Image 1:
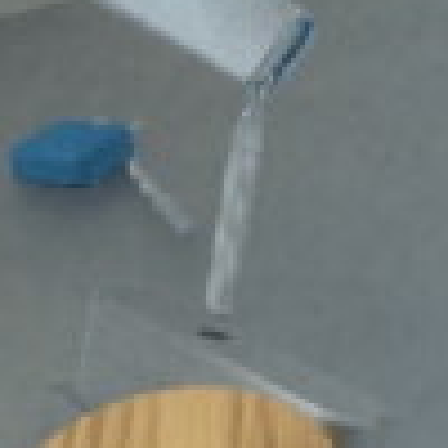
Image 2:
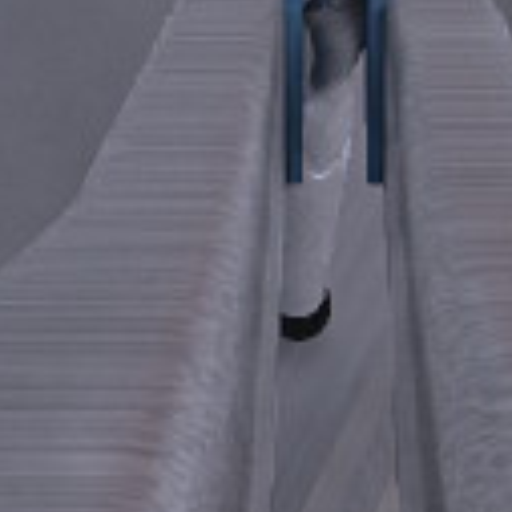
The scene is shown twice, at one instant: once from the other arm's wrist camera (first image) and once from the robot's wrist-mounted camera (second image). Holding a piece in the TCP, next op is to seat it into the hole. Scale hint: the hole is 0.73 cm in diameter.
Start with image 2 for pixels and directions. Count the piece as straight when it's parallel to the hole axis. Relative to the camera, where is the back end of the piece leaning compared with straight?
Toward the camera

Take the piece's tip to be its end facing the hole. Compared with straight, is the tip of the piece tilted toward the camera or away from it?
The tip is tilted 2° away from the camera.

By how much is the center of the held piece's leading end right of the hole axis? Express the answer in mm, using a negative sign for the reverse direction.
0

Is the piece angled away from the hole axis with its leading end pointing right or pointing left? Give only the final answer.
Left

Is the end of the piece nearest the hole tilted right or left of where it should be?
left

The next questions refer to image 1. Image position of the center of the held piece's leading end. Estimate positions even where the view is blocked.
[218, 311]

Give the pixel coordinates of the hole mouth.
[214, 335]

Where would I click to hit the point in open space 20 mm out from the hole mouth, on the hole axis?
[234, 240]

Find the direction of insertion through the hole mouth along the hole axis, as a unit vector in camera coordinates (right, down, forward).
[-0.22, 0.93, 0.29]

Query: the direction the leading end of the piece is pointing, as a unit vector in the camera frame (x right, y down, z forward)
[-0.18, 0.92, 0.34]

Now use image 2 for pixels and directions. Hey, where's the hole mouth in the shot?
[298, 305]

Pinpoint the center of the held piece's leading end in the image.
[296, 289]

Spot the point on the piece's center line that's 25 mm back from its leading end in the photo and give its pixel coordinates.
[311, 184]

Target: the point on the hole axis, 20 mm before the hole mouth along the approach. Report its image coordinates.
[299, 221]

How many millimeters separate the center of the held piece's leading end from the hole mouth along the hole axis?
5 mm

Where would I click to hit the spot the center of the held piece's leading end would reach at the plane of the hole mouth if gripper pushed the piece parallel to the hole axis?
[296, 308]

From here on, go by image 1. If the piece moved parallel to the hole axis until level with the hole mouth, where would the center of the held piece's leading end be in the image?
[213, 334]
